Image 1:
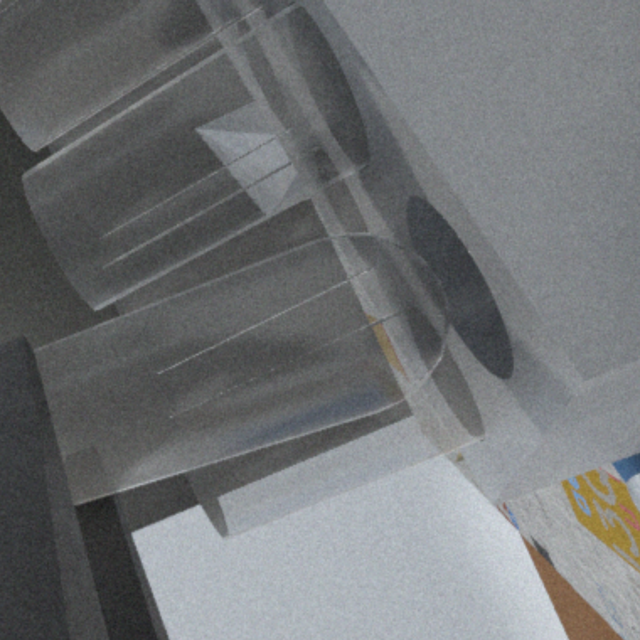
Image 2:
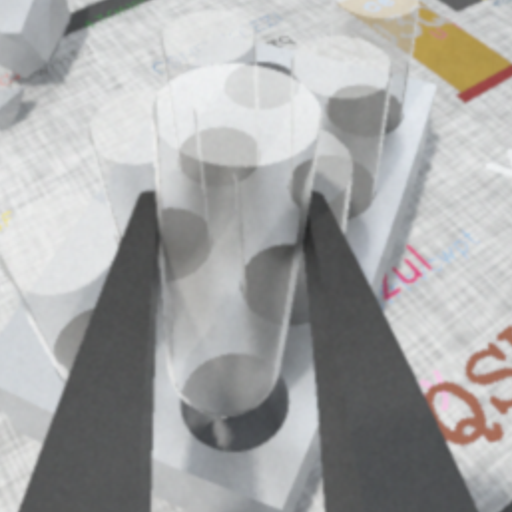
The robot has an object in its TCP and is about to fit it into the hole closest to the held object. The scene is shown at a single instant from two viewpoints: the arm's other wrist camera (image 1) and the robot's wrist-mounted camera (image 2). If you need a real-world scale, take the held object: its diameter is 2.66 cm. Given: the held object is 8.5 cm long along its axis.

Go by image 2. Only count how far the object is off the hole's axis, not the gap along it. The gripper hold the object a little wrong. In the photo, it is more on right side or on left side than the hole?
Left side
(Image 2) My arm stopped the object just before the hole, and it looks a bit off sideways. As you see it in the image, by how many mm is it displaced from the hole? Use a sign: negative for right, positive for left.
+2.7 mm
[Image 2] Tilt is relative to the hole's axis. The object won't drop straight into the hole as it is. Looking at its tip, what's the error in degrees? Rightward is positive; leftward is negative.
-5°
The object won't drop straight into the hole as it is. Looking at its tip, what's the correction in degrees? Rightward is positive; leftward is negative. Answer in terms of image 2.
+5°
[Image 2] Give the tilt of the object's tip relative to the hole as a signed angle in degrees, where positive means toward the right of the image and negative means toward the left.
-5°
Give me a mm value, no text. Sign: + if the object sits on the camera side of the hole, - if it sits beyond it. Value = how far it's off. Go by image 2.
-3.5
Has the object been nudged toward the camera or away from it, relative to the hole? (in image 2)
Away from it
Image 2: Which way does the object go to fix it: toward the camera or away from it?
Toward the camera, 3.5 mm.
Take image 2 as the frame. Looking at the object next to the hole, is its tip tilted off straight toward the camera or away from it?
Its tip is tilted off toward the camera.
